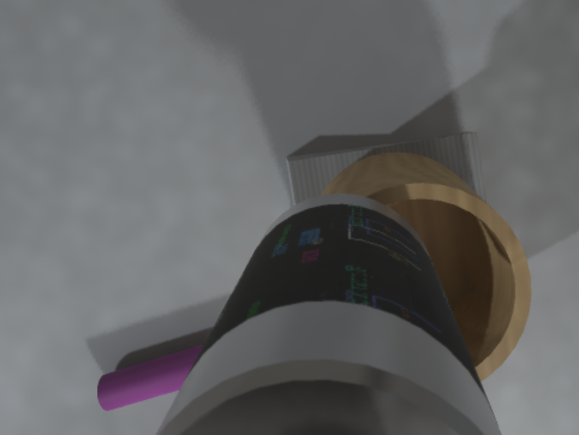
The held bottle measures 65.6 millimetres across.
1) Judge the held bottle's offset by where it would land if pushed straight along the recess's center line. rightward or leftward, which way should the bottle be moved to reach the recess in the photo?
rightward
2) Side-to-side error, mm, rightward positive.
-26.2 mm
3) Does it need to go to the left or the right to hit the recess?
right
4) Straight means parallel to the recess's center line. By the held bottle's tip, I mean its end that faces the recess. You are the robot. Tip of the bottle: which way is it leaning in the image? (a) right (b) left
a
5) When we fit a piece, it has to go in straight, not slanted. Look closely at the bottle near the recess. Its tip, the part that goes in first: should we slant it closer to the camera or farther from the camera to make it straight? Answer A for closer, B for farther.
A
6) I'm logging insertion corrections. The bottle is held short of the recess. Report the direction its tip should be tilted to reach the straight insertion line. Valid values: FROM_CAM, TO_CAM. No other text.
TO_CAM
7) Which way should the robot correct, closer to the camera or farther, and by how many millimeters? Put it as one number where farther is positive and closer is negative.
+13.3 mm
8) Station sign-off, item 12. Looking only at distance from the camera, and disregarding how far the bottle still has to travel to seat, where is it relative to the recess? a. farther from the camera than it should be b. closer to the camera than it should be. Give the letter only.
b
